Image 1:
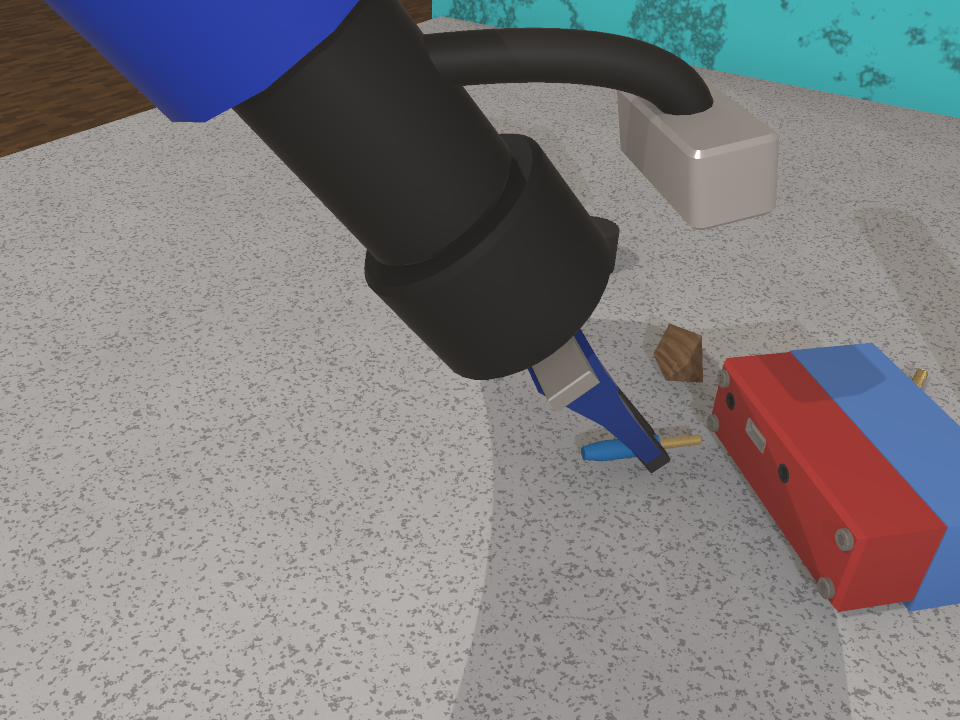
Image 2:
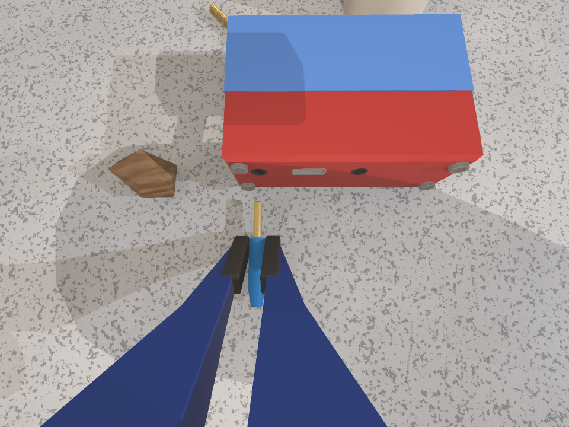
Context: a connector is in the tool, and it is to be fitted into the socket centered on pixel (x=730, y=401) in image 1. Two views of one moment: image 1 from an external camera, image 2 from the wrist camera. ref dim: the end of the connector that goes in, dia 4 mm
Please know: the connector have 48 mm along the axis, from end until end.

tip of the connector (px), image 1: (700, 439)
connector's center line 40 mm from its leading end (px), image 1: (602, 450)
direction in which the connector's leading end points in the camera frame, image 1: [0.98, -0.09, 0.20]
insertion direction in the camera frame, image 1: [0.98, -0.09, 0.19]
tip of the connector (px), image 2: (258, 201)
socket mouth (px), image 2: (259, 172)
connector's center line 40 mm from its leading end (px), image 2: (256, 287)
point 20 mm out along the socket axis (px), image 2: (258, 220)
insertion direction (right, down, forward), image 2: [0.00, -0.98, 0.20]
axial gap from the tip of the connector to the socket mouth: 7 mm
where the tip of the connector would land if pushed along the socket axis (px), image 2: (258, 187)
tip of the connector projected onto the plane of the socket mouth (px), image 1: (717, 437)
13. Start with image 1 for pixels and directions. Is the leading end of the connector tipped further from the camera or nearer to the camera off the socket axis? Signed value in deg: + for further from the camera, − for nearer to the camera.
0
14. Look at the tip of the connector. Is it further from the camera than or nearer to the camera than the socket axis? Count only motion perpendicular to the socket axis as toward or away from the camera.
further
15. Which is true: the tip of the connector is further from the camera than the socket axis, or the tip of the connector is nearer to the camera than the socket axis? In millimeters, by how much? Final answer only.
further, 15 mm
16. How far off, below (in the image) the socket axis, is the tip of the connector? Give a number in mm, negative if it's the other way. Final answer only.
13
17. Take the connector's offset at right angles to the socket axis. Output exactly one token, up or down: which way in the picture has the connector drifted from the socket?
down
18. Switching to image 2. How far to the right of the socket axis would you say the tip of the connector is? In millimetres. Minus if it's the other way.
0
